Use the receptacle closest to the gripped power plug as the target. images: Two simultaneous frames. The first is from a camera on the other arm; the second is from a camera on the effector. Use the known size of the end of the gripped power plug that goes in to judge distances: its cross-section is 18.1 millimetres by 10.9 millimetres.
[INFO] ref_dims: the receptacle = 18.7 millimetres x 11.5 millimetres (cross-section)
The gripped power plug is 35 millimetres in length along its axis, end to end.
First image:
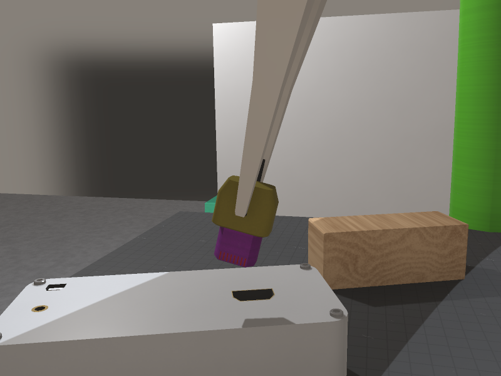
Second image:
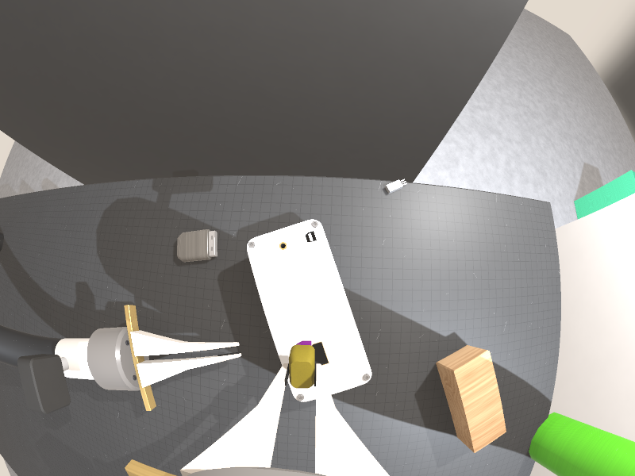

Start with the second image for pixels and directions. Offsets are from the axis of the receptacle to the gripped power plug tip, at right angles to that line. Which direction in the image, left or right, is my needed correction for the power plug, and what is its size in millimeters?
Right, 9.8 mm

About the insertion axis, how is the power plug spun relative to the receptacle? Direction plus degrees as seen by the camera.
CW 18.3°

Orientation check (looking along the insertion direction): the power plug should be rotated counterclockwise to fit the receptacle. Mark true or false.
True

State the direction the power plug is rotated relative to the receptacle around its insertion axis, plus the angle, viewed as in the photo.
clockwise, 18.3°

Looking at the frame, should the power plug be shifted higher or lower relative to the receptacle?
Lower

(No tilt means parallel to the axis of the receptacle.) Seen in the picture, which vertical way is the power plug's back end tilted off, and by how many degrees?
Down, 13.7°
